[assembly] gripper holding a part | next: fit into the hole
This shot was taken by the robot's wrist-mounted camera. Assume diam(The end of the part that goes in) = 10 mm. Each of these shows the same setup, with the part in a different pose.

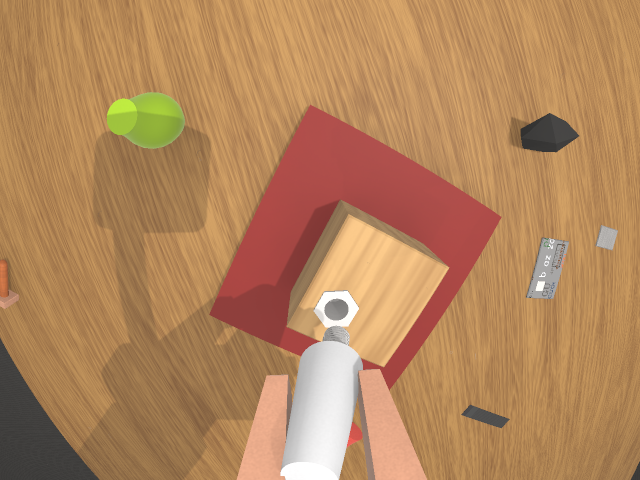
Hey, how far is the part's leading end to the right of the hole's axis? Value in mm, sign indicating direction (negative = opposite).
-1
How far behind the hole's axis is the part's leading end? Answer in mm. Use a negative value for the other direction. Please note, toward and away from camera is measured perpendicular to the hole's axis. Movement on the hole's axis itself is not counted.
-1
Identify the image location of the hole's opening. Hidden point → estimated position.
[336, 309]
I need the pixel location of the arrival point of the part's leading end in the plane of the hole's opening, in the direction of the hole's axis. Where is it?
[332, 308]

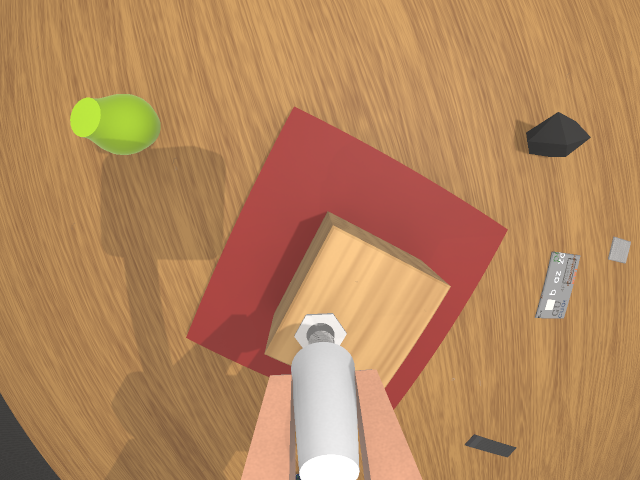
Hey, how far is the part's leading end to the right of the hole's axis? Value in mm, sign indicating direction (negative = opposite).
0
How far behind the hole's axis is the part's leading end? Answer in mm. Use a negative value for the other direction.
1
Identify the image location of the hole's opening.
[320, 335]
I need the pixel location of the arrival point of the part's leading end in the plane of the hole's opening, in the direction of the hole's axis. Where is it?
[321, 338]

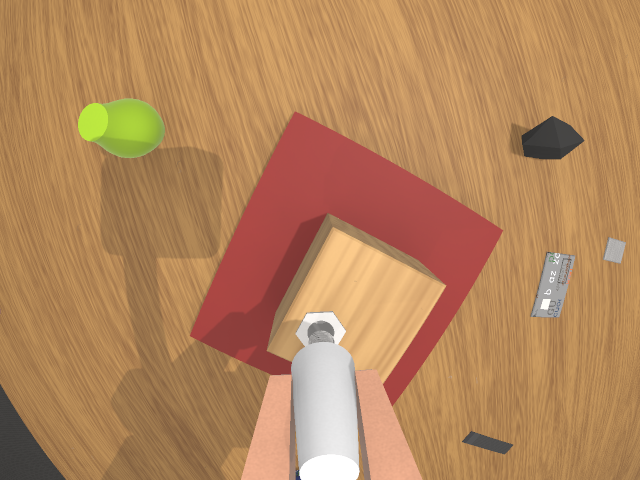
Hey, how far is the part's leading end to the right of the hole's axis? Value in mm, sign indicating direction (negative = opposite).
0
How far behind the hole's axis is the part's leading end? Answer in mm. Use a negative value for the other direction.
0
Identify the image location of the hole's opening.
[320, 332]
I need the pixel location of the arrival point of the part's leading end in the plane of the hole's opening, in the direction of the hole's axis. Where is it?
[320, 332]

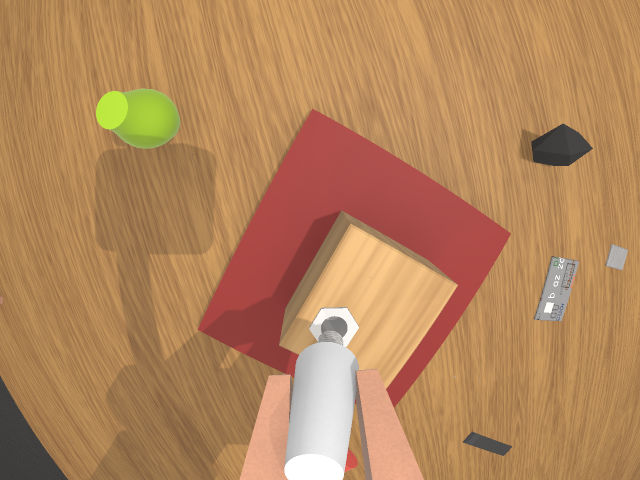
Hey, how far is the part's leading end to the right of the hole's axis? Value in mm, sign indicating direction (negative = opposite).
-2
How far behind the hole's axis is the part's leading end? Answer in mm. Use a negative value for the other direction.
1
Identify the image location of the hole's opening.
[334, 328]
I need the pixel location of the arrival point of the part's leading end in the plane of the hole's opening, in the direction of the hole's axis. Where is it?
[329, 331]

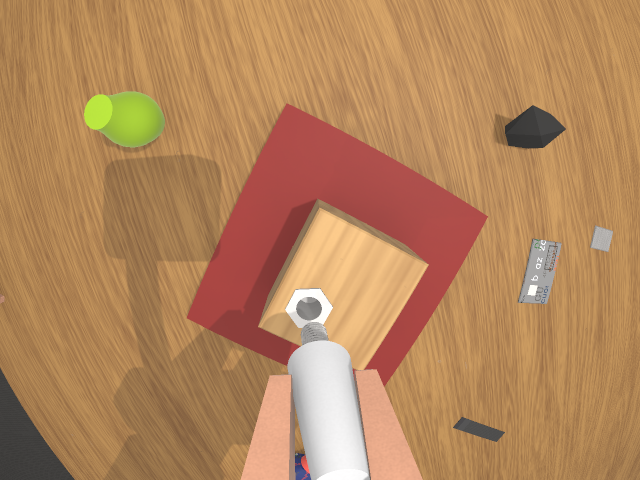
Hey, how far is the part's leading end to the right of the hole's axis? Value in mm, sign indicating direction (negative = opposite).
2
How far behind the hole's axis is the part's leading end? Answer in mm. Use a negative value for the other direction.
2
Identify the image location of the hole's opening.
[309, 308]
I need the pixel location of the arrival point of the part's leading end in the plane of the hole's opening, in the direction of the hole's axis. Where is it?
[313, 313]
